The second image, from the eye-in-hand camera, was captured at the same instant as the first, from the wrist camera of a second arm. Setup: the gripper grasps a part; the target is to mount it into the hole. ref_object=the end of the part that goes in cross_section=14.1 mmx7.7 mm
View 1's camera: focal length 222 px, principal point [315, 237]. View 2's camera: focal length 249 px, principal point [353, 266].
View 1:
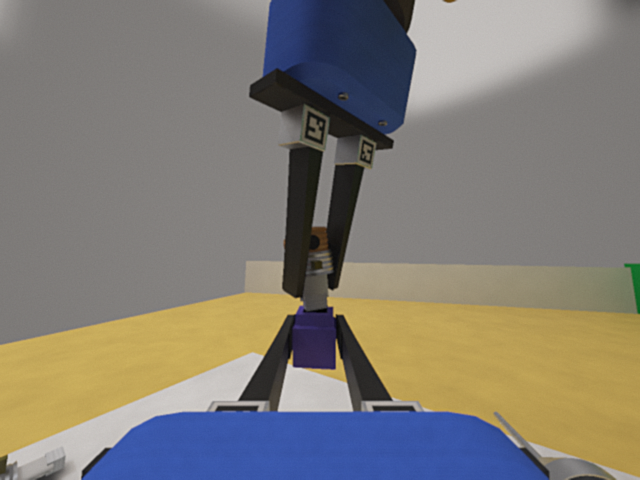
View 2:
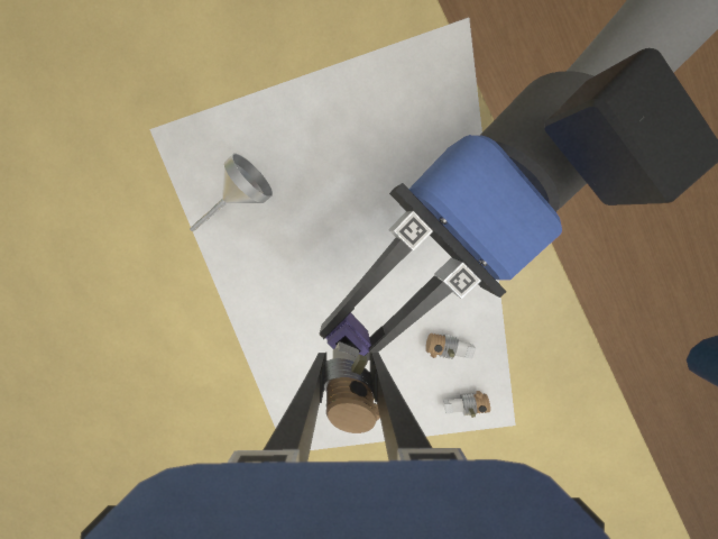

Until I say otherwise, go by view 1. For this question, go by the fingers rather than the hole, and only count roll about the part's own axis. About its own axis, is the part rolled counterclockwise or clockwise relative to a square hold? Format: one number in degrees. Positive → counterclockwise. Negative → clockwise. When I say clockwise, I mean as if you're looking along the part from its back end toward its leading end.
-27
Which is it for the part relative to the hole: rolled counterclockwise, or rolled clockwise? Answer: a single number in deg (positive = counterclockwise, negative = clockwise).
21
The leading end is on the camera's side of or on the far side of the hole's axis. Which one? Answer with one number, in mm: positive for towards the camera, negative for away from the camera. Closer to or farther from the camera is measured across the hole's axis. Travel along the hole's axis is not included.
-1.9
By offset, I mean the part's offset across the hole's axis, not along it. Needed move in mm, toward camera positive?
1.9 mm
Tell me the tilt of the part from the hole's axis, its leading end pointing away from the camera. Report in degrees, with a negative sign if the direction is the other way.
-1
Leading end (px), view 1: [315, 307]
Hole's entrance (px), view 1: [315, 310]
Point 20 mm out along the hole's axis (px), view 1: [315, 278]
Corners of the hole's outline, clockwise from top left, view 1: [304, 307], [327, 308], [326, 312], [302, 312]
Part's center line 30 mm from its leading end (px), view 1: [311, 260]
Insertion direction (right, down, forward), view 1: [0.00, 1.00, 0.01]
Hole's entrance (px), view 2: [348, 347]
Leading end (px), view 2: [346, 350]
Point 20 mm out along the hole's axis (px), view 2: [348, 365]
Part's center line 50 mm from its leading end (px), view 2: [351, 417]
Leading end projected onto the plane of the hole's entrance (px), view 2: [346, 349]
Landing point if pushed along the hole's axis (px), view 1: [315, 309]
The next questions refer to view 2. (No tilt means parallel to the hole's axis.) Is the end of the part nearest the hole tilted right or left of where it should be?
left
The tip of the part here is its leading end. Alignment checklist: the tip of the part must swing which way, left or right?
right
